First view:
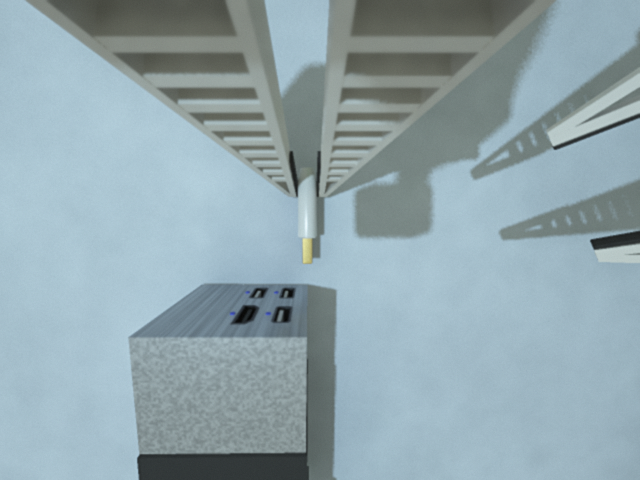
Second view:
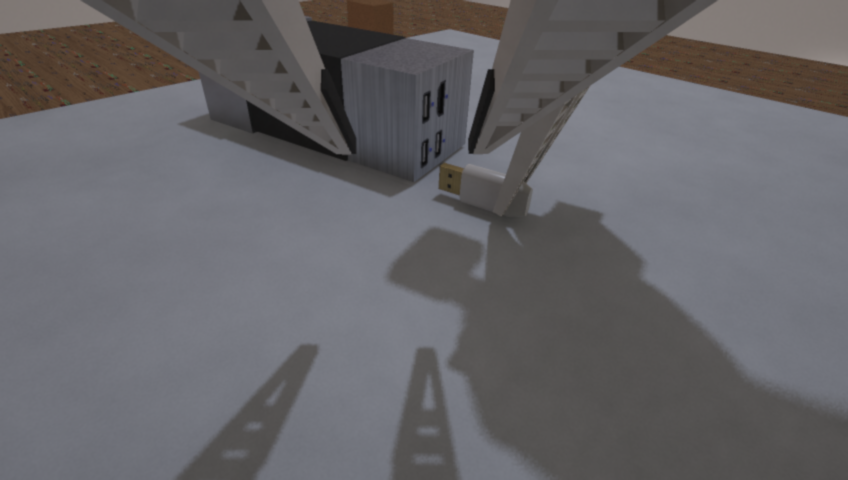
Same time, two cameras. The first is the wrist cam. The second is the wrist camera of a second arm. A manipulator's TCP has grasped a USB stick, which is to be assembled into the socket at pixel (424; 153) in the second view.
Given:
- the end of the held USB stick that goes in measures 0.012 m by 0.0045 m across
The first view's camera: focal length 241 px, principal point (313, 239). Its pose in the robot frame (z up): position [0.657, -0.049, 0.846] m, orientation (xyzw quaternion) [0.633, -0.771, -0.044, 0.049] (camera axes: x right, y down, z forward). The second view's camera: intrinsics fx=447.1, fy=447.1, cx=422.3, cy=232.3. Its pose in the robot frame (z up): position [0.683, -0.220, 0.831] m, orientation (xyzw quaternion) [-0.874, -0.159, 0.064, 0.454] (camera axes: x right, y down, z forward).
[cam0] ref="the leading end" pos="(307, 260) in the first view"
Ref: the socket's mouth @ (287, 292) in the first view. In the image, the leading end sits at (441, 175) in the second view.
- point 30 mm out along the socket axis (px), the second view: (480, 170)
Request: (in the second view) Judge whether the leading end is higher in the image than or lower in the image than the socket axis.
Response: lower
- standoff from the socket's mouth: 14.6 mm
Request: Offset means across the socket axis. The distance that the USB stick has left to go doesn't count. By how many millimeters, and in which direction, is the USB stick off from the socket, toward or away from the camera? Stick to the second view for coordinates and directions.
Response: 6.2 mm toward the camera
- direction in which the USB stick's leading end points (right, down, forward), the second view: [-0.86, -0.32, 0.40]
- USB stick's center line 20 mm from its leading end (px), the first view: (307, 219)
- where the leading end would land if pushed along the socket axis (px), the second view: (414, 167)
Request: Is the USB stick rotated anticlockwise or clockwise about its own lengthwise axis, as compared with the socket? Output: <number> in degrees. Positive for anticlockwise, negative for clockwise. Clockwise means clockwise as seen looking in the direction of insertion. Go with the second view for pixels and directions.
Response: -1
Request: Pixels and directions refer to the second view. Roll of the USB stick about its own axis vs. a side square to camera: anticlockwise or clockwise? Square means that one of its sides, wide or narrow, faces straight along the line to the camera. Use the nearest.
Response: anticlockwise
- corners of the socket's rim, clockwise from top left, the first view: (283, 288), (294, 288), (292, 297), (280, 297)
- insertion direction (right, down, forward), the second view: [-0.85, -0.33, 0.41]
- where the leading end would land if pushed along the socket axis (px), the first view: (307, 290)
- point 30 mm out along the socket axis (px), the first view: (287, 229)
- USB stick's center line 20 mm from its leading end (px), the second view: (480, 187)
